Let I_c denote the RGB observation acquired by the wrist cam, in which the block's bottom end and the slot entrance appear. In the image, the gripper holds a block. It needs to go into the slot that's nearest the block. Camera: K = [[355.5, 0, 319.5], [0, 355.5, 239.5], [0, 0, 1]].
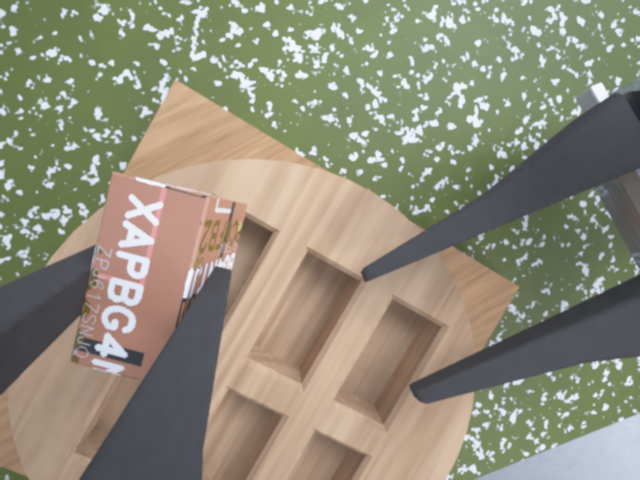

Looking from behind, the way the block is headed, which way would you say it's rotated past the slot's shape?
Counterclockwise.

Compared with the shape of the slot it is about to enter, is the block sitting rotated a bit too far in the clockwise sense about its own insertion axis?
No

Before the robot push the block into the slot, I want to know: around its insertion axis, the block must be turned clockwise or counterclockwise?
Clockwise

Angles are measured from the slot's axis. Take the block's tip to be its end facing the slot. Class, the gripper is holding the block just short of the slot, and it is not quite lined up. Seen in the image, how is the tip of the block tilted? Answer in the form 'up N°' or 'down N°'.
down 2°

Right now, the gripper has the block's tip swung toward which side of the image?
Right

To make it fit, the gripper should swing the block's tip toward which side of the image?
Left

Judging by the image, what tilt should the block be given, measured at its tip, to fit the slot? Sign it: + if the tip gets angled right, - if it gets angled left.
-7°

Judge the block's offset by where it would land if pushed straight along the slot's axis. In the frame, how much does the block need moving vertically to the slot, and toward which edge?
6 mm, toward the bottom edge

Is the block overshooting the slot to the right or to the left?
left

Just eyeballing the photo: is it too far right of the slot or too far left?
It's too far left.
